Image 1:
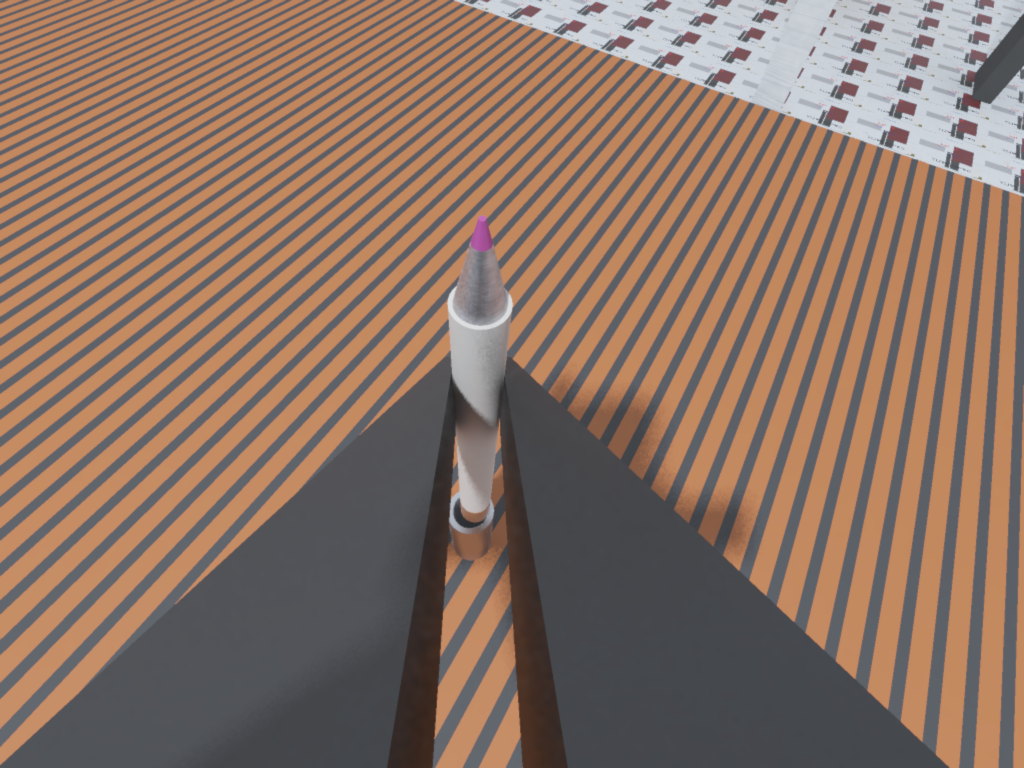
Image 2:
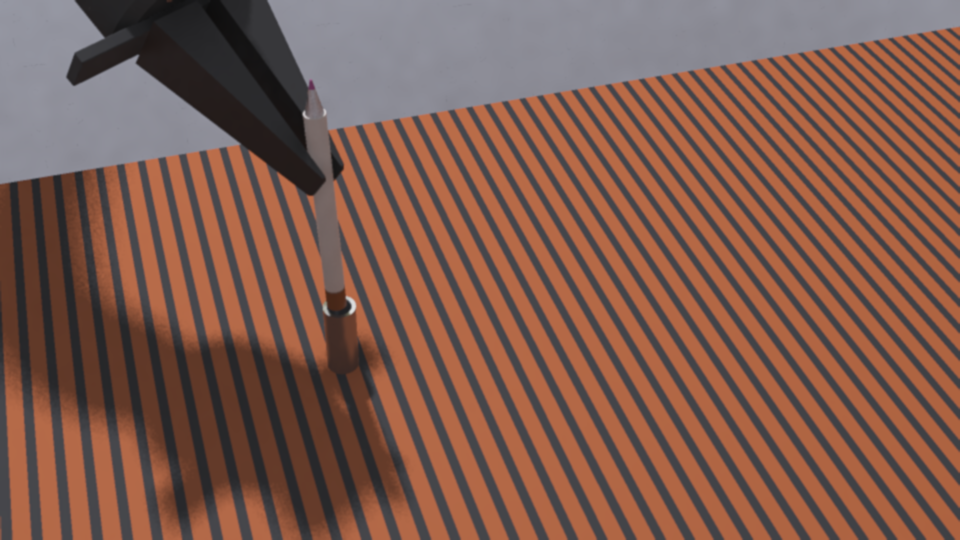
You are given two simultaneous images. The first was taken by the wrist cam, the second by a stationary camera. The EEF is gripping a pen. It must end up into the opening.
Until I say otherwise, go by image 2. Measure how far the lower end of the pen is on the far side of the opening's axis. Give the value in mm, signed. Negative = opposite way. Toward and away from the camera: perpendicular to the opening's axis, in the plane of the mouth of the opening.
-1
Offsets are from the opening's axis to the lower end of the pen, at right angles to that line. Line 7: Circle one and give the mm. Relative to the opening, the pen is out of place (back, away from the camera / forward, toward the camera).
Forward, toward the camera, 1 mm
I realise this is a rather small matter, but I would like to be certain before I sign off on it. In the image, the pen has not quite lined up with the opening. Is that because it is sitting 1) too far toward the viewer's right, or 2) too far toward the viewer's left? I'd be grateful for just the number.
2
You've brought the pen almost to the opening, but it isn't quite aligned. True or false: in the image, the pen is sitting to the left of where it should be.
True
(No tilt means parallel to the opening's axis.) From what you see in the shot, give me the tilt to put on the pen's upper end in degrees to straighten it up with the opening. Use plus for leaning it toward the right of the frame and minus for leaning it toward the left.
1.8°
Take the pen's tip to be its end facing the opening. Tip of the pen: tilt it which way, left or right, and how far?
1.8° to the left
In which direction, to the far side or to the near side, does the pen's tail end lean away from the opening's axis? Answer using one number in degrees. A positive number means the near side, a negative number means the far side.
-1.0
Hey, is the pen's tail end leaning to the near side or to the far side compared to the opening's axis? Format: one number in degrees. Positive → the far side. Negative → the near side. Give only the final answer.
+1.0
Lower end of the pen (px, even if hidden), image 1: (475, 508)
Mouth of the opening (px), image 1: (470, 510)
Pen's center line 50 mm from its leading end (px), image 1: (476, 457)
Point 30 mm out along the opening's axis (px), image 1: (469, 480)
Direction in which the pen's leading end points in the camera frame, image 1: [-0.07, 0.50, 0.87]
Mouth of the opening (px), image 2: (339, 306)
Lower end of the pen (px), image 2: (336, 305)
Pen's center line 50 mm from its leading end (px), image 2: (328, 229)
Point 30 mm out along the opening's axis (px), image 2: (336, 262)
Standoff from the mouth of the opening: 2 mm
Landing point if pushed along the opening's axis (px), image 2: (337, 308)
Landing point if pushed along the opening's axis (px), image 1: (475, 510)
